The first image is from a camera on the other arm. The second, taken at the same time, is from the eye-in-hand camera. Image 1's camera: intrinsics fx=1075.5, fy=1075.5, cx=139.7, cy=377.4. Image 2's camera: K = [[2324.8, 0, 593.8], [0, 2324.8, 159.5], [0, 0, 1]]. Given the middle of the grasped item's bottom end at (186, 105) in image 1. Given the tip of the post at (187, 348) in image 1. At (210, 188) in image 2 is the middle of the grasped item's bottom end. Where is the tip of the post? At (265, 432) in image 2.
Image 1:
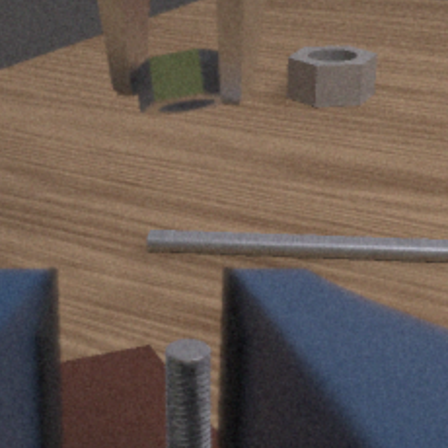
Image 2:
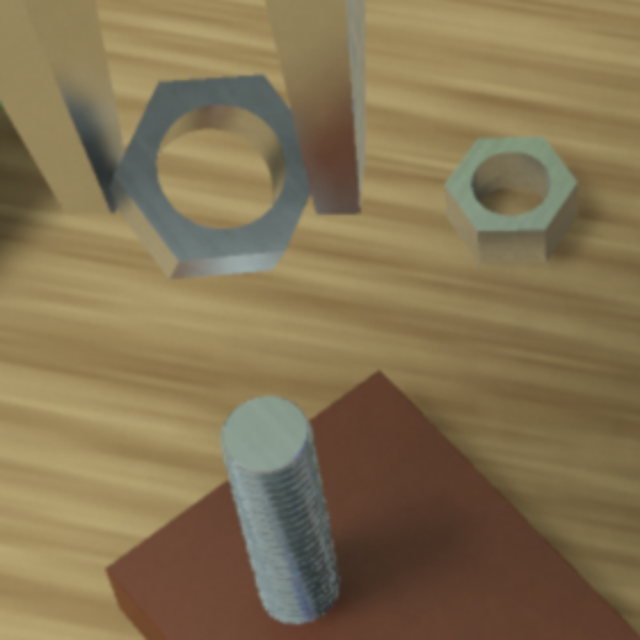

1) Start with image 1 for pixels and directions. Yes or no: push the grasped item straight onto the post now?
No. Swing the grasped item's rear end 7° right and 26° closer to the camera, pivoting on its bottom. Move the grasped item 4 mm closer to the camera. Then push it straight on.
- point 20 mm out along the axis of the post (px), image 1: (186, 239)
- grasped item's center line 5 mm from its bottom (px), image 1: (182, 72)
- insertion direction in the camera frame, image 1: [0.03, 0.86, 0.50]
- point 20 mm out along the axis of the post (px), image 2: (237, 306)
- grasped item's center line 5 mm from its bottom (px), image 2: (218, 172)
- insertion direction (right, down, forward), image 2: [0.00, 0.60, 0.80]
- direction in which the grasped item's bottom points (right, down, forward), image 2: [-0.26, 0.24, 0.93]
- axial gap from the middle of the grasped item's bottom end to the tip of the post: 41 mm
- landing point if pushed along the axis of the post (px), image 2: (273, 466)
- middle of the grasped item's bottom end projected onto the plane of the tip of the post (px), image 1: (189, 339)
